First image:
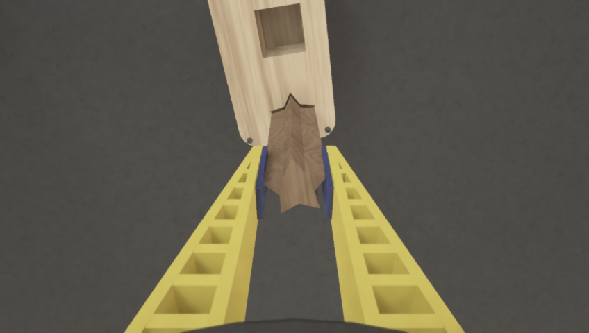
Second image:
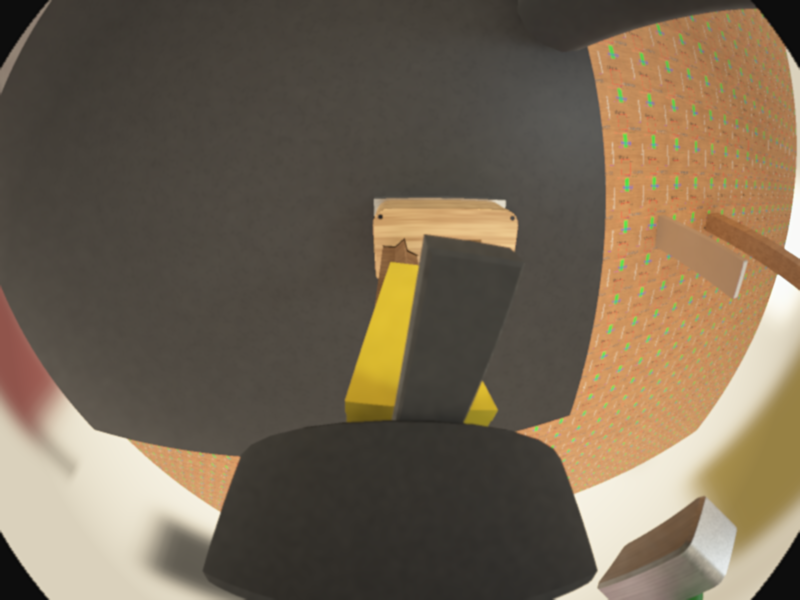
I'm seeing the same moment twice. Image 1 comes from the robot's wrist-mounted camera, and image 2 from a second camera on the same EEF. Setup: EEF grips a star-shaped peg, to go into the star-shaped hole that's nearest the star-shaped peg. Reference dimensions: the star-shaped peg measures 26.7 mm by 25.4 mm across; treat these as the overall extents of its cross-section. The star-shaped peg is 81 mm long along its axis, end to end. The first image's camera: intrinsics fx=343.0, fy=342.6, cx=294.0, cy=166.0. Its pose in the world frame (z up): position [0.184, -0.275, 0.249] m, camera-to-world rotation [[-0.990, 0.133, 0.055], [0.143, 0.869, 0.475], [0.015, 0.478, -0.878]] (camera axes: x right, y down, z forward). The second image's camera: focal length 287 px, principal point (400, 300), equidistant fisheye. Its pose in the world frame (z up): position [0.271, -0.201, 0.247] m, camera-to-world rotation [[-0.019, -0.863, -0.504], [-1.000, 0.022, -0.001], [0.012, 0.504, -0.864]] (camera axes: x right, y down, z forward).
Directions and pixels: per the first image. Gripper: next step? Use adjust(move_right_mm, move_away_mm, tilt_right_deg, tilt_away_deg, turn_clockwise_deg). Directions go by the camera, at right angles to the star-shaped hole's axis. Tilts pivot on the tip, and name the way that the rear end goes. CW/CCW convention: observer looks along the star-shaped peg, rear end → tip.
adjust(-0.1, -0.4, 0, 0, 0)
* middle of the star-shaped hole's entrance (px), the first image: (293, 115)
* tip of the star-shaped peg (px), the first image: (294, 117)
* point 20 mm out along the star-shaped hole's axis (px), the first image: (294, 127)
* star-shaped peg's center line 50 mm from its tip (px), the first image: (295, 153)
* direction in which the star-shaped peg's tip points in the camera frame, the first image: [-0.01, -0.48, 0.88]
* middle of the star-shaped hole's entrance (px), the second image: (398, 255)
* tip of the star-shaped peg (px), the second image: (398, 257)
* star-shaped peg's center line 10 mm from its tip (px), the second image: (398, 262)
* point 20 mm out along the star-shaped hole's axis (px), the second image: (399, 266)
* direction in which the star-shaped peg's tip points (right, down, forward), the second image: [-0.01, -0.50, 0.86]
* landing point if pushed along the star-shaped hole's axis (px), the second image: (398, 255)
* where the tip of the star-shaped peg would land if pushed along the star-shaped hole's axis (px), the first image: (293, 116)
